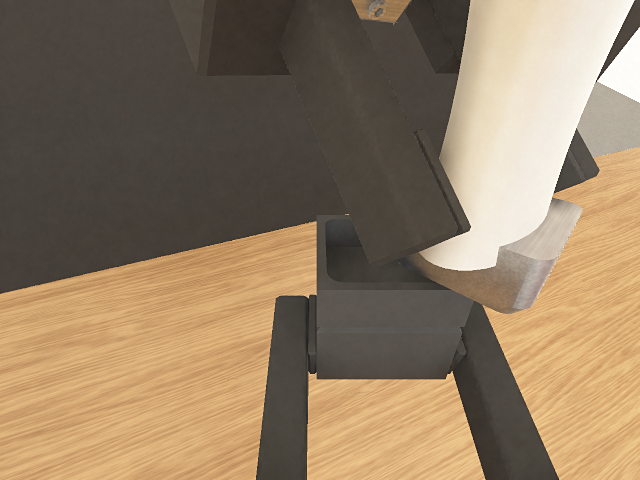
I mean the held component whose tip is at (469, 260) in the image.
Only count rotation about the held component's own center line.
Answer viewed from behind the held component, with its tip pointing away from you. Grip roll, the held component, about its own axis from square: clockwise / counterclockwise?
Counterclockwise
